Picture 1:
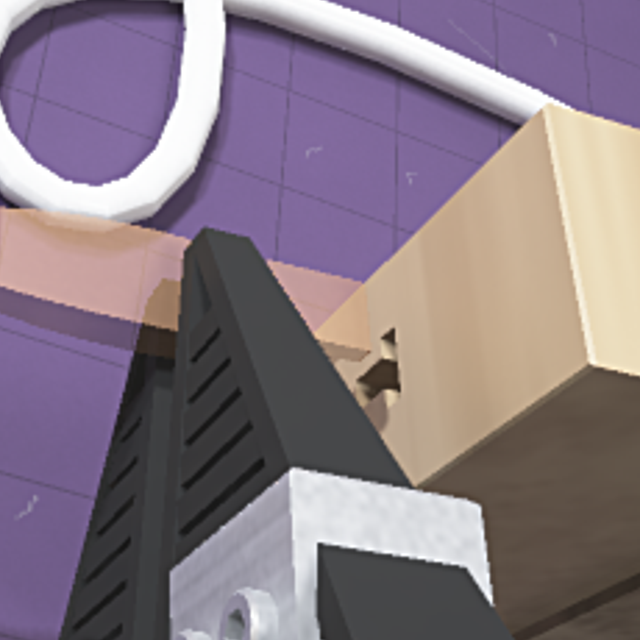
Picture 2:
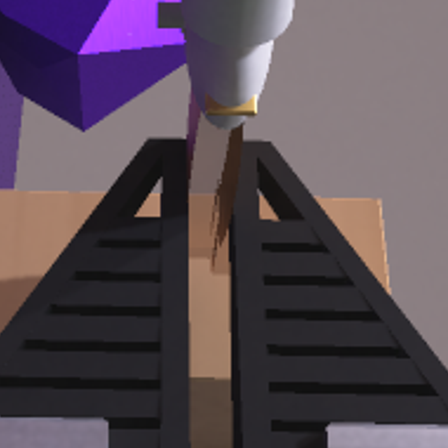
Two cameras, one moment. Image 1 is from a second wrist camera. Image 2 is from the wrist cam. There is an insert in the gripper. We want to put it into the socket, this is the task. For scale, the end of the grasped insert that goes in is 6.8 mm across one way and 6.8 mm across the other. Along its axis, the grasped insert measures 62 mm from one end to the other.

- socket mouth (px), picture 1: [376, 378]
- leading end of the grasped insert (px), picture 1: [349, 335]
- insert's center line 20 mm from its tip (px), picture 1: [134, 288]
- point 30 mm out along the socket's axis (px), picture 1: [63, 312]
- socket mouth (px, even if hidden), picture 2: [151, 274]
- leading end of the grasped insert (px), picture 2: [199, 248]
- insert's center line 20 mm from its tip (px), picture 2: [212, 146]
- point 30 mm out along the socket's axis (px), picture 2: [159, 122]
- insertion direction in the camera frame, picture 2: [-0.03, 0.49, 0.87]
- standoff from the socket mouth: 5.6 mm
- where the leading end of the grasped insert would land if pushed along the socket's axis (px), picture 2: [196, 271]
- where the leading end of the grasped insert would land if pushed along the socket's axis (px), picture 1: [405, 348]

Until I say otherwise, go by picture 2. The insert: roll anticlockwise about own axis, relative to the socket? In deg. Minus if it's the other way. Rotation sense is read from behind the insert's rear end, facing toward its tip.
0

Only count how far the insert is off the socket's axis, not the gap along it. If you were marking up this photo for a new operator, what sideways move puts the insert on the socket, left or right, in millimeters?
Left, 5.0 mm

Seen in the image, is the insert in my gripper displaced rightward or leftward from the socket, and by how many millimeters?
Rightward, 5.0 mm

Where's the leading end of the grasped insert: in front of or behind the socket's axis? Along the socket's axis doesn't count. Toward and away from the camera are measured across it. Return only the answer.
behind

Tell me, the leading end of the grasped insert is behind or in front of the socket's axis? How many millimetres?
behind, 0.9 mm
